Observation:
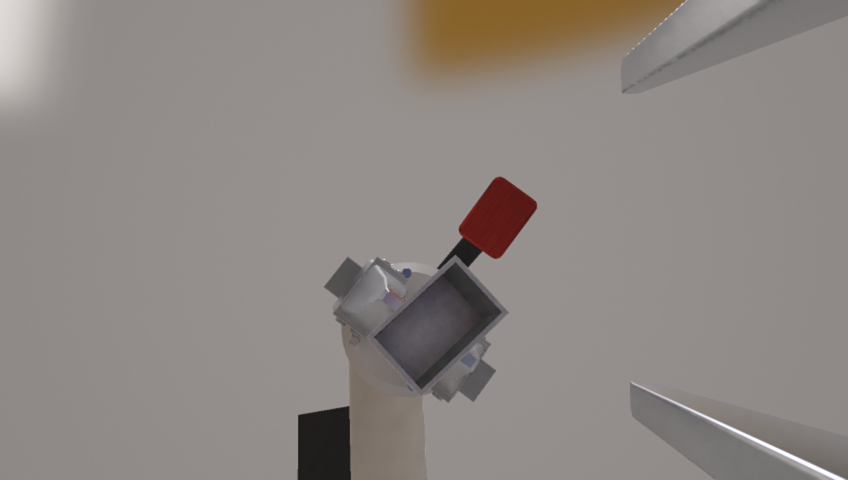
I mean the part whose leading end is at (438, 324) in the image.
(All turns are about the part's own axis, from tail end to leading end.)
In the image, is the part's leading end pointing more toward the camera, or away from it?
toward
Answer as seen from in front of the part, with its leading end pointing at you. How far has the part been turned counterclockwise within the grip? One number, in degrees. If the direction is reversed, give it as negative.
-10
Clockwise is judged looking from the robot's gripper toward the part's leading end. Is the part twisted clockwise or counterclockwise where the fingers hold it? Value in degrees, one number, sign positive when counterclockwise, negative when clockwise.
+10
